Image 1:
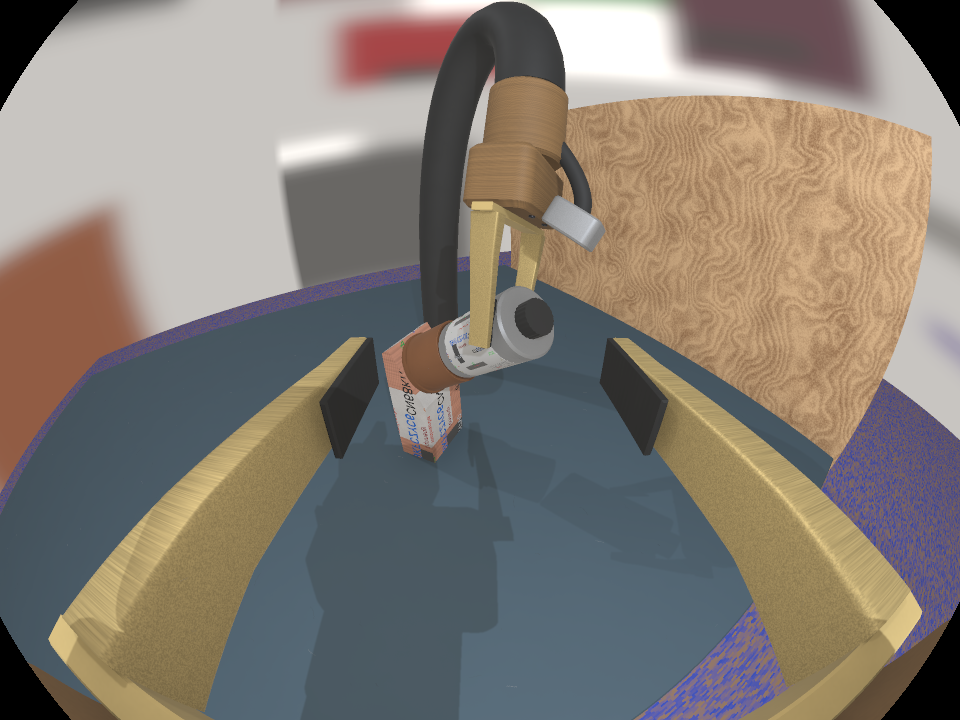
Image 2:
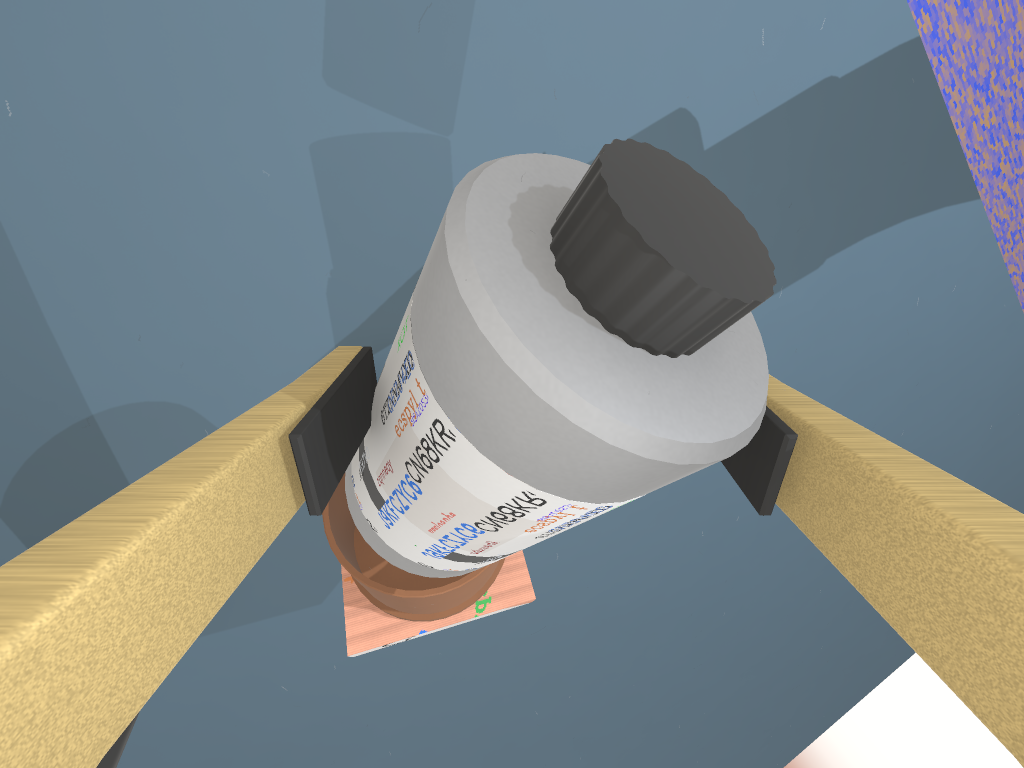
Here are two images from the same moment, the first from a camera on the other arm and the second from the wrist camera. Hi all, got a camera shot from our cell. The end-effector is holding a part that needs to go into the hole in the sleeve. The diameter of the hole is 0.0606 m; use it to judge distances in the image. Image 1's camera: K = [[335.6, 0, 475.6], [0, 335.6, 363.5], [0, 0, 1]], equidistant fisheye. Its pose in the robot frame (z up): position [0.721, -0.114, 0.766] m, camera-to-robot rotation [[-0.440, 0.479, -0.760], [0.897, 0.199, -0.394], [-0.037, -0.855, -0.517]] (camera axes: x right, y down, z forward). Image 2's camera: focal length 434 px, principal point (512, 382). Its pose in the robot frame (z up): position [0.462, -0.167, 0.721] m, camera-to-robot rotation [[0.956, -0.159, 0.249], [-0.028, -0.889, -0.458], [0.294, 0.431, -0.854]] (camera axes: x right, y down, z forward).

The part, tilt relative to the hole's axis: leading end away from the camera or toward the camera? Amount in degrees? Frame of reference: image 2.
Away, 4°

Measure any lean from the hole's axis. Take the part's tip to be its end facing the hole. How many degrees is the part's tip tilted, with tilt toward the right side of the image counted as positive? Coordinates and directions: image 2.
-18°

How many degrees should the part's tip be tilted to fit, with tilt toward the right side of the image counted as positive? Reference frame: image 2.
18°
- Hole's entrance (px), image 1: (459, 350)
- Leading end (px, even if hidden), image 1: (464, 348)
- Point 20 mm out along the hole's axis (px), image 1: (474, 344)
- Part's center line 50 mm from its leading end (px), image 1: (493, 335)
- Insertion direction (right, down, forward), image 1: [-0.76, 0.26, 0.60]
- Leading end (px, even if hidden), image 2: (440, 480)
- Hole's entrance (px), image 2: (424, 491)
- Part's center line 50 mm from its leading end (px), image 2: (506, 410)
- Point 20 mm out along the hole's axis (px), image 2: (420, 468)
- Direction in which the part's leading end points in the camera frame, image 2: [-0.43, 0.49, 0.76]
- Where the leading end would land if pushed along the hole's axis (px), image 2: (441, 490)
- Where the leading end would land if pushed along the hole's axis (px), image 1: (456, 351)

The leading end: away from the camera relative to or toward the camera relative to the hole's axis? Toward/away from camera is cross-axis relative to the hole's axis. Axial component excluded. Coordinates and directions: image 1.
Toward

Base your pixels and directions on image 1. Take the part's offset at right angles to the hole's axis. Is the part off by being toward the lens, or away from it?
Toward the lens, 5.7 mm.
